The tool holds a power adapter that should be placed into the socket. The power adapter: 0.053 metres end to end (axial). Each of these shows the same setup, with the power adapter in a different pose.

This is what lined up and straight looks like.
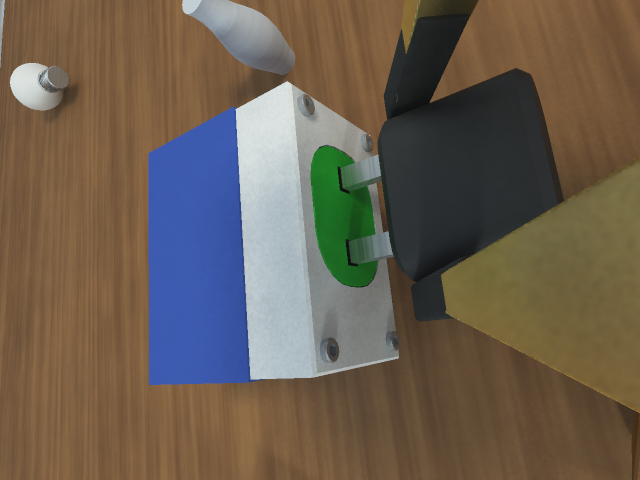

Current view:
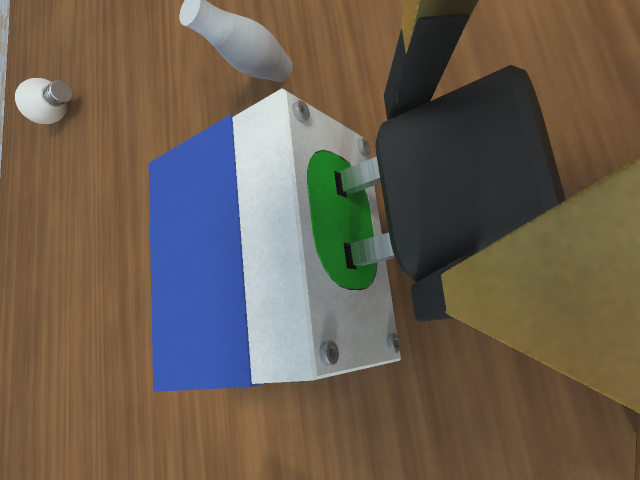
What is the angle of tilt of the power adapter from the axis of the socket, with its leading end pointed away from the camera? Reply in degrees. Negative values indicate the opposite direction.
0
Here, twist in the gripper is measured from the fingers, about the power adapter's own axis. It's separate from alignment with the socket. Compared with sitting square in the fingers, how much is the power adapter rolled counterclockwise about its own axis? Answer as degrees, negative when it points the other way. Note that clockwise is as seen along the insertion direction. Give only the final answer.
0
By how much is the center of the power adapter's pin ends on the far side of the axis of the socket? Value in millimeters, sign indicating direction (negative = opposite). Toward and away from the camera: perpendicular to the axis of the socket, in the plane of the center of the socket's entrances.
0
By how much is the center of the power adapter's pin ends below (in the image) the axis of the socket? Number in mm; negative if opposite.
0

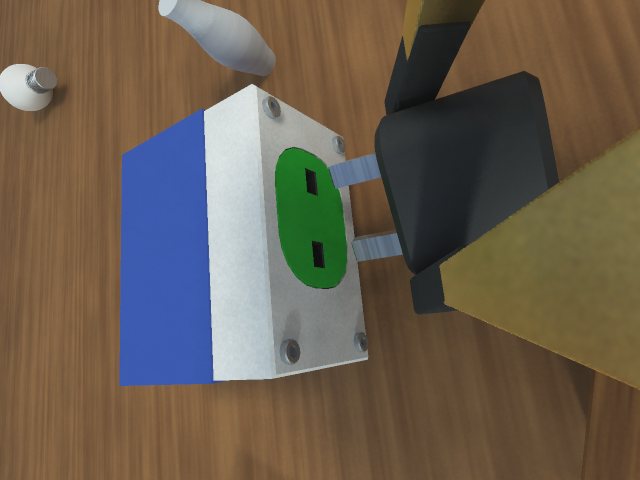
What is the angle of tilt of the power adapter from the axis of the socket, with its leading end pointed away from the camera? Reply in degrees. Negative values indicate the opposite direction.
-6
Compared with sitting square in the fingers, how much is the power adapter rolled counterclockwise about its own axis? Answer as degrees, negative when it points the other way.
28
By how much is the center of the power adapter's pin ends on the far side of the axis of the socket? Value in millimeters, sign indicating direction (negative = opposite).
2
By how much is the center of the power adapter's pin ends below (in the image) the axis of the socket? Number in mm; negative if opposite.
1

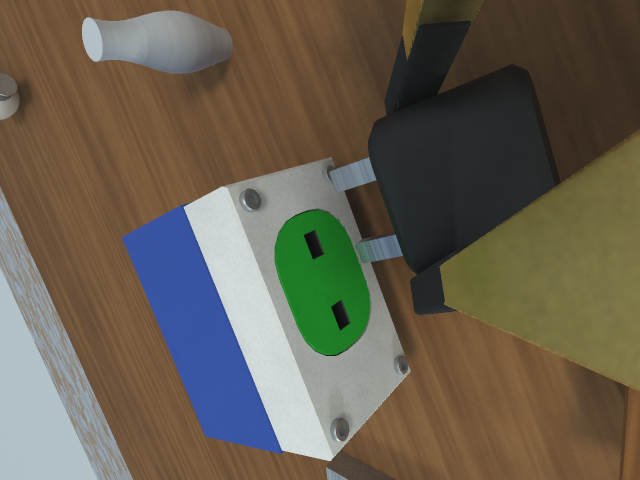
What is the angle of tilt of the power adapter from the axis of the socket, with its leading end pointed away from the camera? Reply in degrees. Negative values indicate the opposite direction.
-10
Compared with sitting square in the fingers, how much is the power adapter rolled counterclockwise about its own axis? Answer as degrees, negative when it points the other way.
27
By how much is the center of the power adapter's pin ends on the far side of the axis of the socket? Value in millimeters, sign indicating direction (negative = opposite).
7
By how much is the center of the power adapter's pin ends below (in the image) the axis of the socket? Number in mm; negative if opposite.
-16
